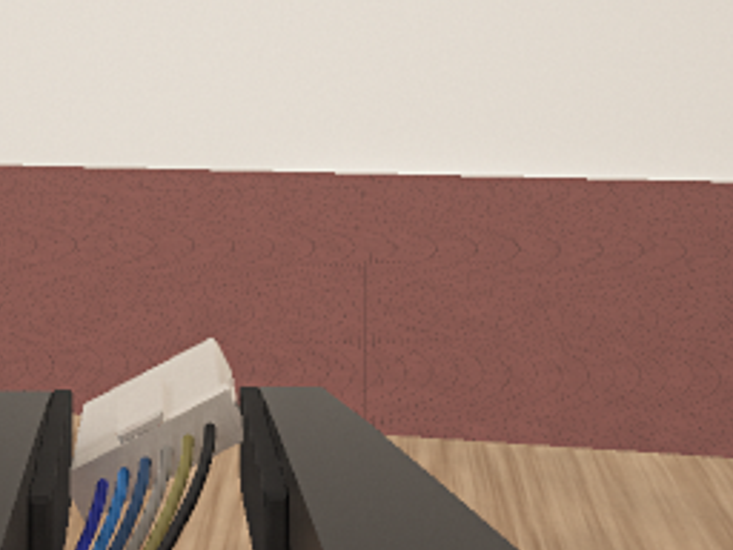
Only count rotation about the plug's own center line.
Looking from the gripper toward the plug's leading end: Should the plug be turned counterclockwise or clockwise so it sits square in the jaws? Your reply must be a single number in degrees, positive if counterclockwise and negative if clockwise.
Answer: -27.0
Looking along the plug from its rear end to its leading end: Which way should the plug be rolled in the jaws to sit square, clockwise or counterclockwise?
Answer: clockwise
